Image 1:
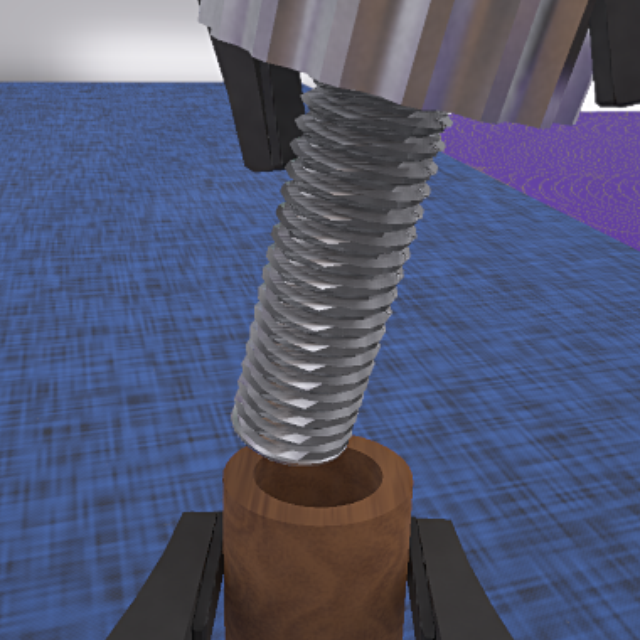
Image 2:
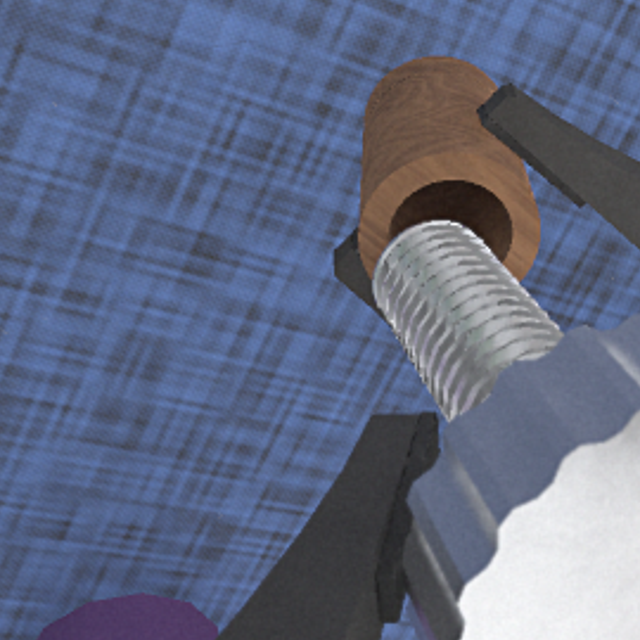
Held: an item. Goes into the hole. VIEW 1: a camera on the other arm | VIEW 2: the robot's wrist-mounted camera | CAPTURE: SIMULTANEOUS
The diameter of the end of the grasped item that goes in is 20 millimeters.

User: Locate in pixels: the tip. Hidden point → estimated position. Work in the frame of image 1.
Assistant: (290,428)
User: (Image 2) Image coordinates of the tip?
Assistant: (428,272)
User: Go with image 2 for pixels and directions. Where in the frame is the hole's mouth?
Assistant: (451,236)
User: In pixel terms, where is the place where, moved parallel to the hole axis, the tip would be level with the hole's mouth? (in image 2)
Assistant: (427,251)
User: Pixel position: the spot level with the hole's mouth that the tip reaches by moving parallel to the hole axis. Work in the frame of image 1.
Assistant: (289,468)
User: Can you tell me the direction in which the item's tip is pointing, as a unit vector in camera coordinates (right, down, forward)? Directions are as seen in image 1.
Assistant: [-0.23, 0.86, 0.46]
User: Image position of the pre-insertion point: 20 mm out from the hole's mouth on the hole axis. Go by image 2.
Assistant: (458,297)
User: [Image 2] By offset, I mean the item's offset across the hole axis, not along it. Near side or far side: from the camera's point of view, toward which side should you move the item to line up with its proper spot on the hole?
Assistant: Near side
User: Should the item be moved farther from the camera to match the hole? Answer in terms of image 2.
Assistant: No
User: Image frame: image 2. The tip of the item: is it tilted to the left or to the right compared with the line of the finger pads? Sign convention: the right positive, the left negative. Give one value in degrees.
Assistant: -29
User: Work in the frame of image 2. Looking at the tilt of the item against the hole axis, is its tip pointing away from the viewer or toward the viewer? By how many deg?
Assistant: toward, 1 degree
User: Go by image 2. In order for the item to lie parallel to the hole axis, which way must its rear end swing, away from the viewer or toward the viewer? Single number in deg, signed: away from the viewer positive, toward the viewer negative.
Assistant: -1
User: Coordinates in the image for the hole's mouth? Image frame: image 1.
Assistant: (318,472)
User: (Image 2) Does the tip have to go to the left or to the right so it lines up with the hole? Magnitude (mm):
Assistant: right, 4.3 mm
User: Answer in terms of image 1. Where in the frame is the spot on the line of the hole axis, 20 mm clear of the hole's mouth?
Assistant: (321,357)
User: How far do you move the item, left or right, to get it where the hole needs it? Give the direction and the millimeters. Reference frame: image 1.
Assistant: 4.7 mm right
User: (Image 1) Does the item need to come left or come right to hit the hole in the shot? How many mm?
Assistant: Right, 4.7 mm
